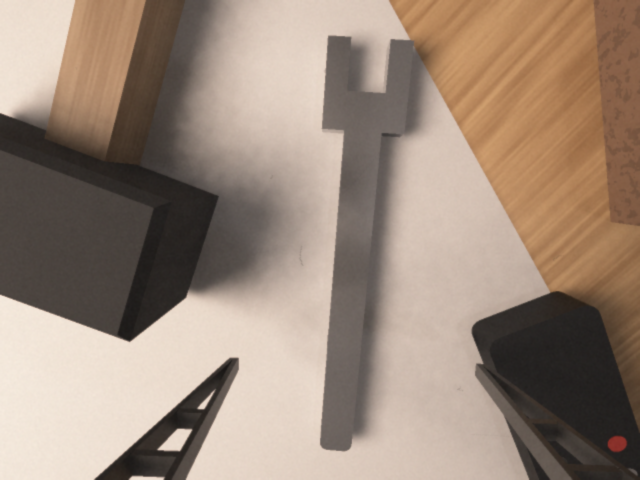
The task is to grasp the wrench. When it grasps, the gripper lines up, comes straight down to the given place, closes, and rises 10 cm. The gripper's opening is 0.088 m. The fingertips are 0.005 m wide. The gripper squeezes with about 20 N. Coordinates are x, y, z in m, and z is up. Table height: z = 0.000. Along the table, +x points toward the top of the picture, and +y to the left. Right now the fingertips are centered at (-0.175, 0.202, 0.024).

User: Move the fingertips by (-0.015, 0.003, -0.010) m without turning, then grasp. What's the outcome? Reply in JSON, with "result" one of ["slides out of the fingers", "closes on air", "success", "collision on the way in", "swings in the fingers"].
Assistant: {"result": "closes on air"}

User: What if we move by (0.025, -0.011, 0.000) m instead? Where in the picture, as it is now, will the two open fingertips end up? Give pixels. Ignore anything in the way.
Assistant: (267, 300) and (513, 305)
